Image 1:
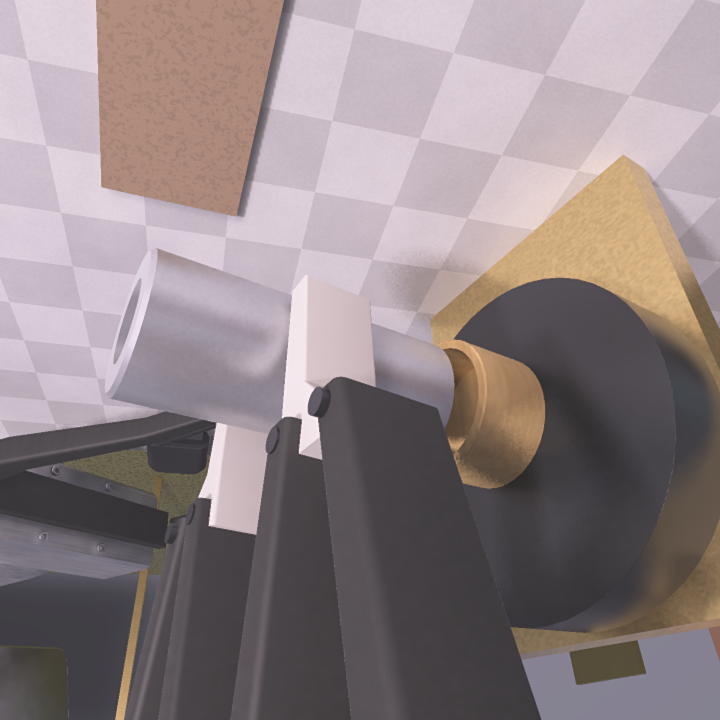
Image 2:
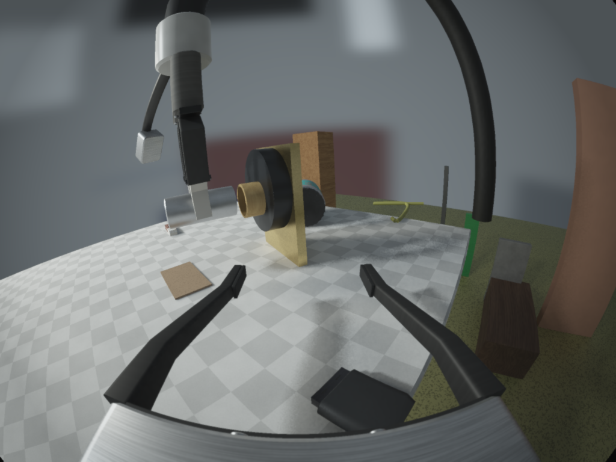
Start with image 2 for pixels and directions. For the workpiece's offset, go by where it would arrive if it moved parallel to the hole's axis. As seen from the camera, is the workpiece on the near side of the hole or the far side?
far

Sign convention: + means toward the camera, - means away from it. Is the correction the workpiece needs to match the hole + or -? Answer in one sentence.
The correction is +.

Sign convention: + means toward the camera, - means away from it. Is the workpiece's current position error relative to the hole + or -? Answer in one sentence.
The error is -.

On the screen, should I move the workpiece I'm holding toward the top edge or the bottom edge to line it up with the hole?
bottom

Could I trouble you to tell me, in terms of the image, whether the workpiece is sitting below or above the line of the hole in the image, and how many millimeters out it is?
Above, 2.4 mm
